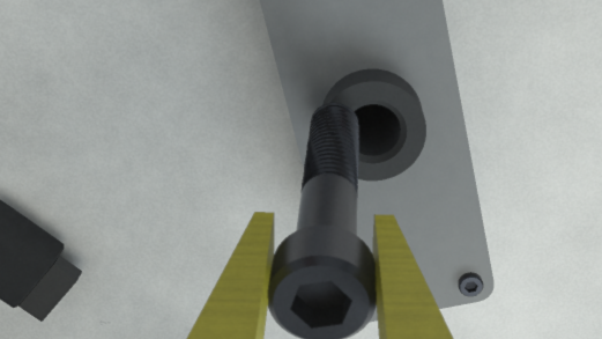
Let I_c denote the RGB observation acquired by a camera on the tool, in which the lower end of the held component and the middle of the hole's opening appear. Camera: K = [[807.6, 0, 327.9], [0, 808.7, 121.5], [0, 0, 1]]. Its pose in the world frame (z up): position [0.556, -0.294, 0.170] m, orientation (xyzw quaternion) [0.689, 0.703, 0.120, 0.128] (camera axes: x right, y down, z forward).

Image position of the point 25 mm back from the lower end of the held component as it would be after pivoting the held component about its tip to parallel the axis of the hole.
(333, 174)

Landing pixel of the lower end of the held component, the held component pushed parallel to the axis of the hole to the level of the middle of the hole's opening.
(334, 117)

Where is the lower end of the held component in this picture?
(334, 123)

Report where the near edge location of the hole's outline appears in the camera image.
(372, 106)

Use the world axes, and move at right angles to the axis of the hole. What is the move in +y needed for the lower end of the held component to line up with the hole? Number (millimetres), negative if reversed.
8

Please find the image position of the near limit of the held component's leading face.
(333, 102)

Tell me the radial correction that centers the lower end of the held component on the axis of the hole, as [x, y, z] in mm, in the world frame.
[3.1, 8.0, 0.0]

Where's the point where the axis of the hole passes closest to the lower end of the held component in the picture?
(373, 138)

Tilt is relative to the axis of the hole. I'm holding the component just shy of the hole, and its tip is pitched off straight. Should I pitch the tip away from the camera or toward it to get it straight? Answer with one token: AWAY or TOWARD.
AWAY

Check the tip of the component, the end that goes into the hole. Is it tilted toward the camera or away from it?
Toward the camera

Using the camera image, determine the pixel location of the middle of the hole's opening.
(373, 132)

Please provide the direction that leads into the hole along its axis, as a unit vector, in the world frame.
[0.00, 0.00, -1.00]

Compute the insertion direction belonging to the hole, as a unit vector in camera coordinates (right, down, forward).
[0.01, -0.35, 0.94]

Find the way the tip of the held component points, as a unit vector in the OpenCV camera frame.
[0.04, -0.45, 0.89]

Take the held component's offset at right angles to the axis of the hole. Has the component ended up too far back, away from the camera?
No

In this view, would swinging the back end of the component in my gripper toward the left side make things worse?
Yes

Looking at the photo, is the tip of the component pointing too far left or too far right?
It's pointing too far right.
